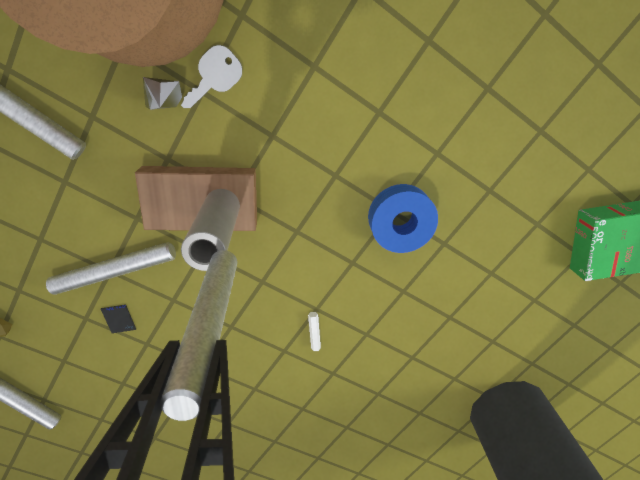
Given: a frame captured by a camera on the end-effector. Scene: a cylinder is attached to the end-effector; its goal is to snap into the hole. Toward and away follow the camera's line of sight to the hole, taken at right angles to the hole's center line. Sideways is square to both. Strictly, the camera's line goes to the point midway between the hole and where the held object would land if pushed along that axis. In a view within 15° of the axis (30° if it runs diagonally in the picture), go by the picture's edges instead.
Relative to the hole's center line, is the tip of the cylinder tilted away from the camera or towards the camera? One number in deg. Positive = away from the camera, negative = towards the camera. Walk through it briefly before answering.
If it were straight, the cylinder would be seen about 30° from end-on
It's seen about 30° from end-on
Its back end leans 30 - 30 = 0°
Answer: 0
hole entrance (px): [203, 252]
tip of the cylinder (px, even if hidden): [224, 260]
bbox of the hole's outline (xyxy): [189, 240, 216, 263]
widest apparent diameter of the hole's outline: 27 px
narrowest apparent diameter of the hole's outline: 23 px
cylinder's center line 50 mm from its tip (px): [205, 324]
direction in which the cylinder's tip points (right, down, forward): [-0.06, -0.44, 0.89]
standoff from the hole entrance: 3.5 mm
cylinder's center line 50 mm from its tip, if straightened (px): [205, 324]
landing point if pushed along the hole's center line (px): [225, 257]
